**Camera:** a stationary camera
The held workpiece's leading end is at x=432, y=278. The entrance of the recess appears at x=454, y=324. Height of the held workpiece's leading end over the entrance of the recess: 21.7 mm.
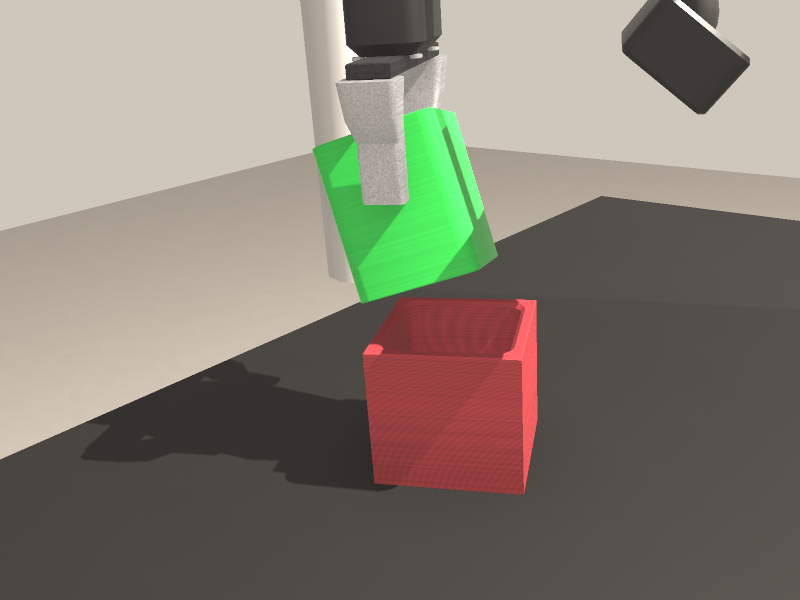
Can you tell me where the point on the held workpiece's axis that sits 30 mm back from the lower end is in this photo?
x=412, y=214

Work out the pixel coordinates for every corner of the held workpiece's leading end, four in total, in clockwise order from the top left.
x=357, y=305, x=393, y=285, x=500, y=254, x=478, y=270

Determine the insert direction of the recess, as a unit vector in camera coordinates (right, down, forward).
[0.06, 0.93, 0.36]

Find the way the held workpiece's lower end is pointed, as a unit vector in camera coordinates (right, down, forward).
[0.30, 0.95, 0.09]

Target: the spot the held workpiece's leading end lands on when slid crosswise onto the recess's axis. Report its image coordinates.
x=452, y=279

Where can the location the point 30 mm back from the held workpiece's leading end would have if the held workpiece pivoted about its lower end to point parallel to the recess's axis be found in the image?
x=428, y=213

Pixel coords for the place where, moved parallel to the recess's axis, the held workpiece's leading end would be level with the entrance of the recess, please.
x=434, y=324

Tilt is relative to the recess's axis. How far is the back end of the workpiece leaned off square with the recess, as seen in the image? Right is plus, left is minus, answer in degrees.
-14°

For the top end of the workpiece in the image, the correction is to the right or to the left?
right

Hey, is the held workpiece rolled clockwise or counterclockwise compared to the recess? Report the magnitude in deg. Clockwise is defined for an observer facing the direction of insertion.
0 degrees

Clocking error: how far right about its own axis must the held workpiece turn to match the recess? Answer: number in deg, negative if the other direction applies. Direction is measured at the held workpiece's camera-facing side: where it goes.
0

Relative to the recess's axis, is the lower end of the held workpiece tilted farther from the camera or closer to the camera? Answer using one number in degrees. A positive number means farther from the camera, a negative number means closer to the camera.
-15
